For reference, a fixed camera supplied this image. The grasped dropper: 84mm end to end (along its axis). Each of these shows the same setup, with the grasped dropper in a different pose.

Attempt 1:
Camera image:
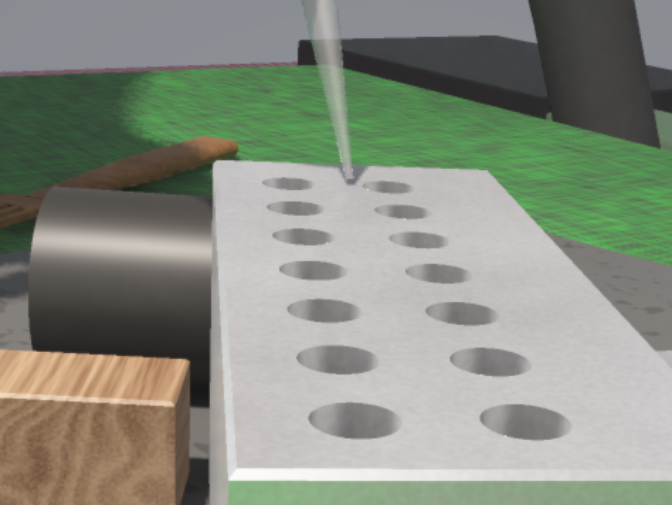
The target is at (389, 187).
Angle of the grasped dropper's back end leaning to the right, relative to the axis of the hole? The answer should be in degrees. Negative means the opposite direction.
-13

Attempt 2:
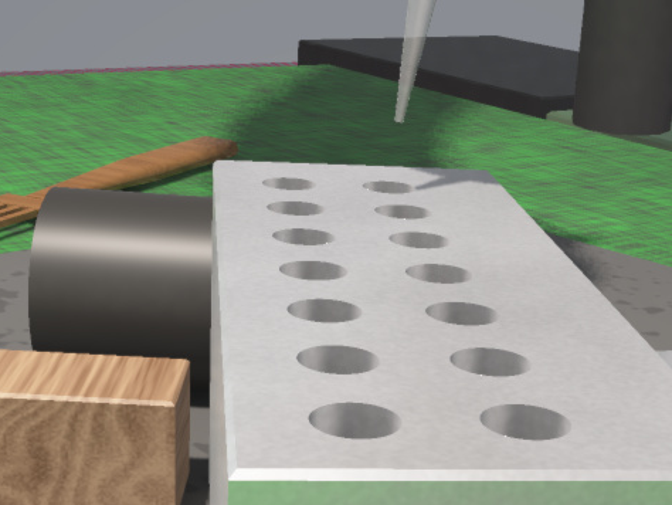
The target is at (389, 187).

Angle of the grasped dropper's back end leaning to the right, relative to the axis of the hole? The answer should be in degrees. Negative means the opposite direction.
7

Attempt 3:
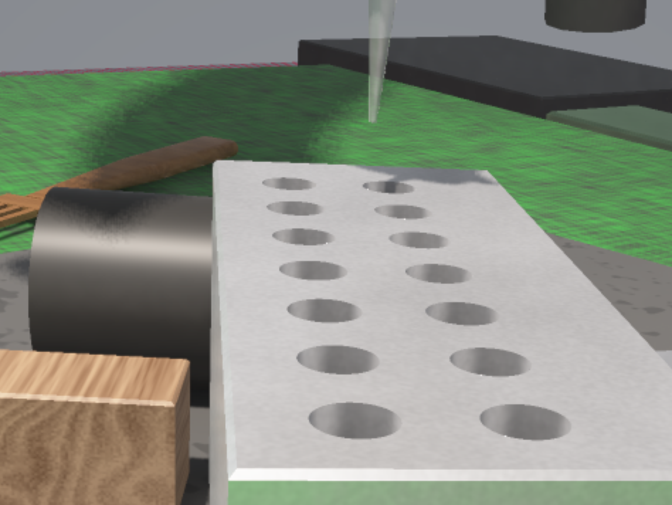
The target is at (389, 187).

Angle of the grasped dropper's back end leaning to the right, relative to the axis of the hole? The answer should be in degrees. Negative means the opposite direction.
1

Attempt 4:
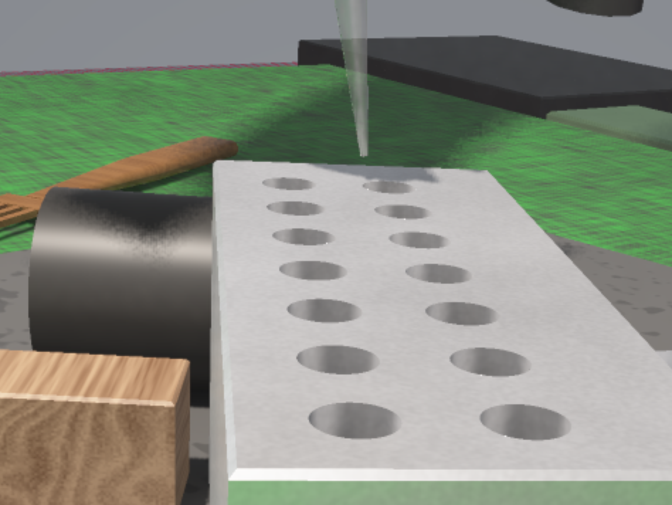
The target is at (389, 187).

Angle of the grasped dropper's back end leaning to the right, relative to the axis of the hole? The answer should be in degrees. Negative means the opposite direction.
-8

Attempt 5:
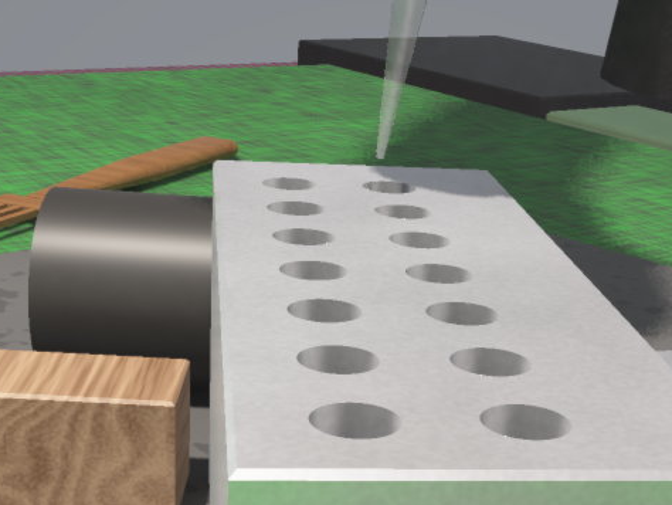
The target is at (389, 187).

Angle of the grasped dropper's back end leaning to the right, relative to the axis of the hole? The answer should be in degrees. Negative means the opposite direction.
7

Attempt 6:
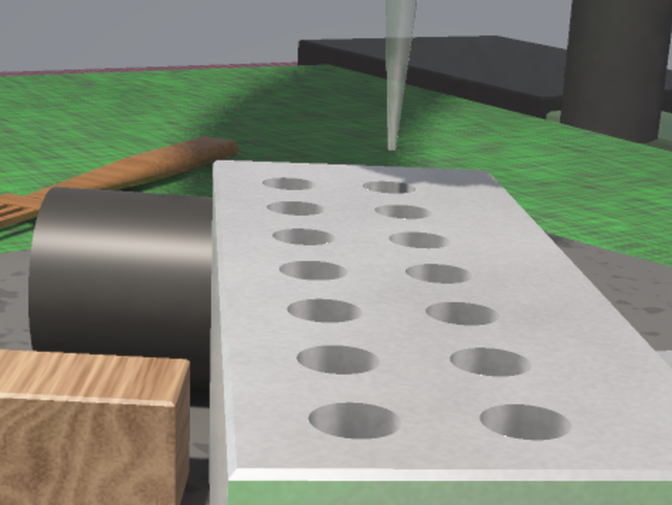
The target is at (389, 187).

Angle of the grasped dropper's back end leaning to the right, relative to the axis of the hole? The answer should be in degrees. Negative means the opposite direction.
0

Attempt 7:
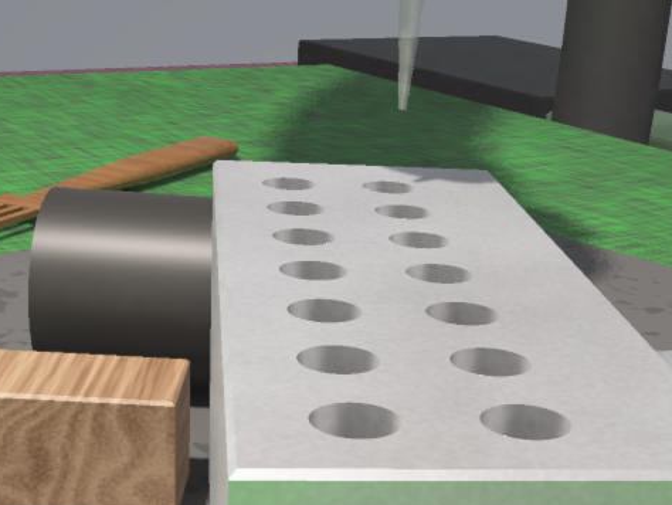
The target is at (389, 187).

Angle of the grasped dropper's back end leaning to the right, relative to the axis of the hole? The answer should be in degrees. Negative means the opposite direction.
1

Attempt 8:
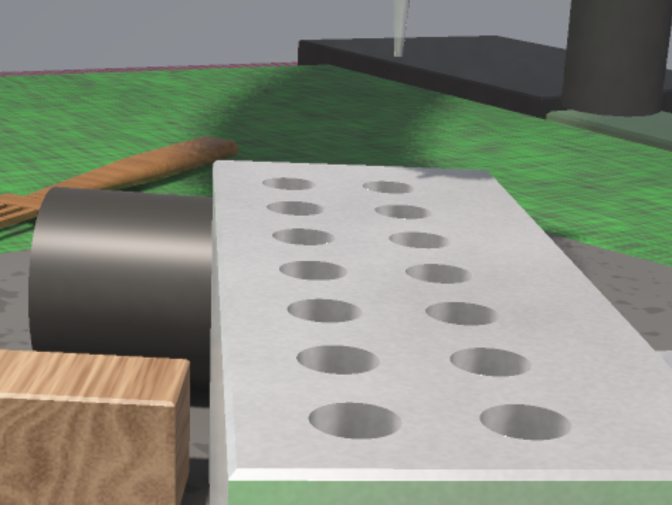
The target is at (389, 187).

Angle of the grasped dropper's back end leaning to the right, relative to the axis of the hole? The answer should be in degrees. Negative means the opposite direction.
-1
